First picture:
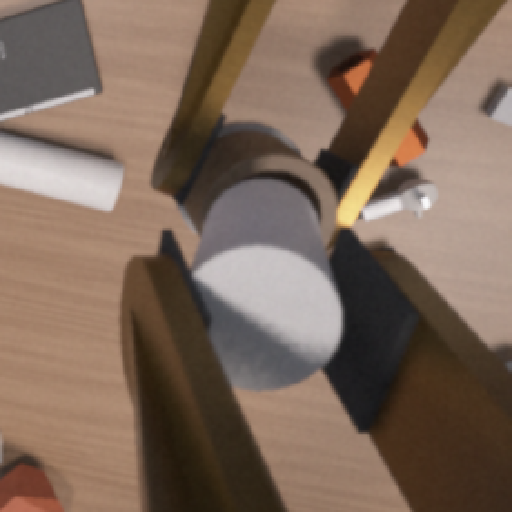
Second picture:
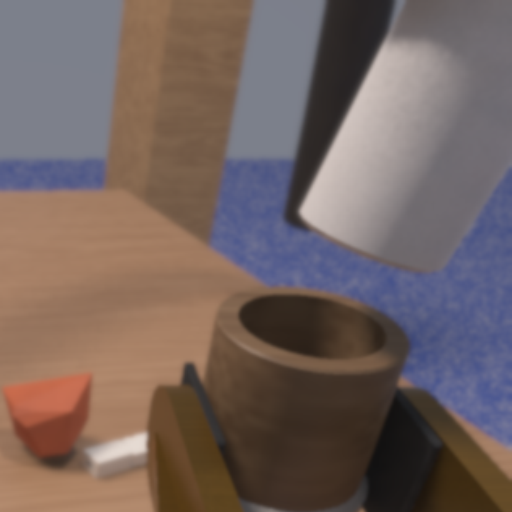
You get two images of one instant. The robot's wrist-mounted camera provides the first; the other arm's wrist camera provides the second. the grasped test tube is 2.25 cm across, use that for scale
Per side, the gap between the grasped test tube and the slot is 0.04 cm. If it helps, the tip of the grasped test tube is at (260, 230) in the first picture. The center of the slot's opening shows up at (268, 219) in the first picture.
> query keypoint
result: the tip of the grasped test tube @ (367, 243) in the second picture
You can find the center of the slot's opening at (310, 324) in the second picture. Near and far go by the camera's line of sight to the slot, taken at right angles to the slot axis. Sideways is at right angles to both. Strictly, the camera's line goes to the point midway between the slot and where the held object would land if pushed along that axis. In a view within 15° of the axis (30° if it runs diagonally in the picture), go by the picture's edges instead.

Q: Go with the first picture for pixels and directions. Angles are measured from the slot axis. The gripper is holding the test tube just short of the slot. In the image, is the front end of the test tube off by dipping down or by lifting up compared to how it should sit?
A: down
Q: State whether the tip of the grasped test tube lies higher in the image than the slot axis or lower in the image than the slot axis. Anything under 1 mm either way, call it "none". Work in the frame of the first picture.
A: Higher
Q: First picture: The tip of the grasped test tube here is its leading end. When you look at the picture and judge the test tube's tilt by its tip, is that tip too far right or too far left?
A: The tip is too far right.
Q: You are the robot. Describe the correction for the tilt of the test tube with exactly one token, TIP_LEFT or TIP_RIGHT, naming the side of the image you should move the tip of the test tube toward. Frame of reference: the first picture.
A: TIP_LEFT
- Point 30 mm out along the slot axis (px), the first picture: (306, 264)
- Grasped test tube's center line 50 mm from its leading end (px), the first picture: (257, 300)
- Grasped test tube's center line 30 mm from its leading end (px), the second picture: (484, 35)
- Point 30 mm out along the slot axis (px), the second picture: (362, 137)
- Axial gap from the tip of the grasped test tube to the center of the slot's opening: 14 mm
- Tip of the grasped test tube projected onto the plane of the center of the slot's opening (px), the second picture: (342, 323)
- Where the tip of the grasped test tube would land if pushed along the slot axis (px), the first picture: (245, 212)
